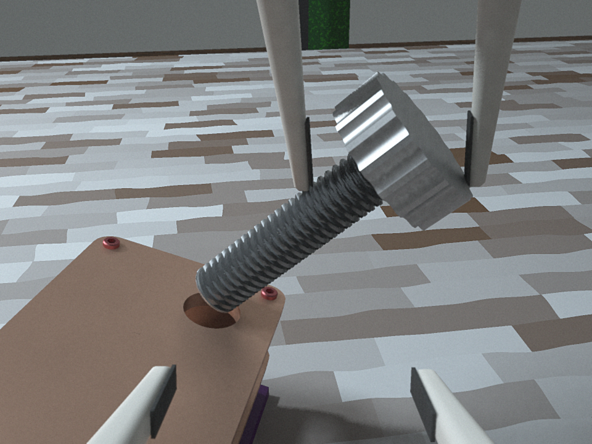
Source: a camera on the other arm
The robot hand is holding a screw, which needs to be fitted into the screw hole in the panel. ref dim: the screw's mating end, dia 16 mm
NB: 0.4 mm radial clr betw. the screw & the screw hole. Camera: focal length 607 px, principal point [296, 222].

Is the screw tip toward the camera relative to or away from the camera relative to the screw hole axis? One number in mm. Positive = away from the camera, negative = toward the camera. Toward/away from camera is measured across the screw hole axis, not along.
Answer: +4

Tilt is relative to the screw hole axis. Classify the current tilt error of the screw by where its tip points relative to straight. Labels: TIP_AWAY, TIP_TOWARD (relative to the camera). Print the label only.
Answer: TIP_AWAY

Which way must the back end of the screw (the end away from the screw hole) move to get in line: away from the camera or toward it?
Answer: Away from the camera

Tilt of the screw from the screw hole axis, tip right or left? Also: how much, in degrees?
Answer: left, 34°
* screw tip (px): [214, 290]
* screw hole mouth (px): [212, 309]
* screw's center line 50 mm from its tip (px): [346, 193]
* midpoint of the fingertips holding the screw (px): [387, 186]
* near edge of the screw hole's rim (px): [208, 327]
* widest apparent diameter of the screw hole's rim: 58 px
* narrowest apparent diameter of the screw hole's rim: 35 px
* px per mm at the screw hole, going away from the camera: 2.1
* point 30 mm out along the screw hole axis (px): [230, 221]
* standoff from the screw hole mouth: 4 mm
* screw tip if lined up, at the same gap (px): [214, 297]
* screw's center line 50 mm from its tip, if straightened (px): [247, 132]
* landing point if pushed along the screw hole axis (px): [212, 301]
